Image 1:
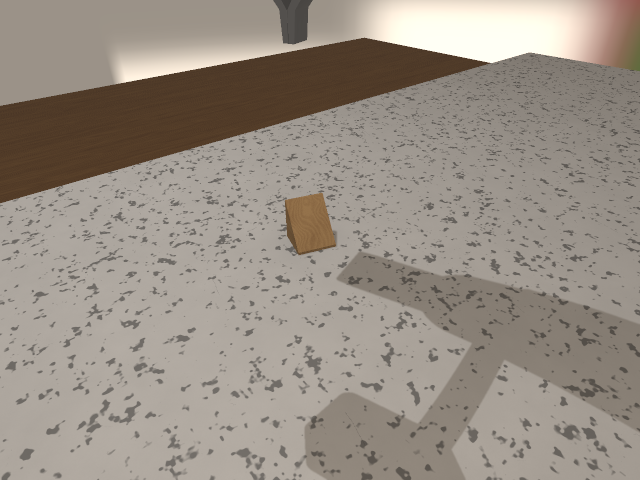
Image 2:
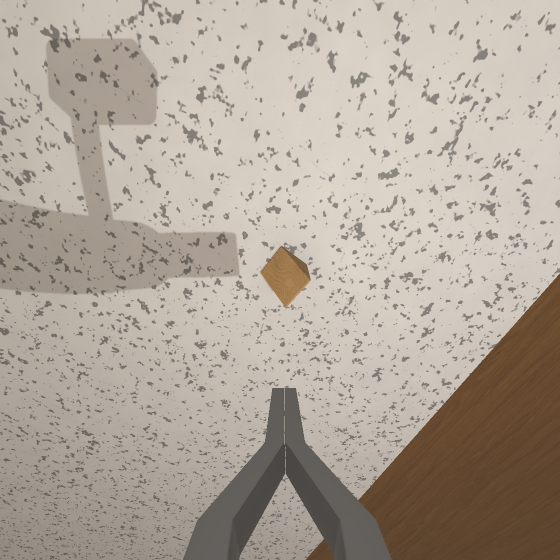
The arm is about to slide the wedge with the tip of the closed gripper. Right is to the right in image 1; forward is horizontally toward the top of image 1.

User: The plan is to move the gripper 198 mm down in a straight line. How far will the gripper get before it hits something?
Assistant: About 186 mm
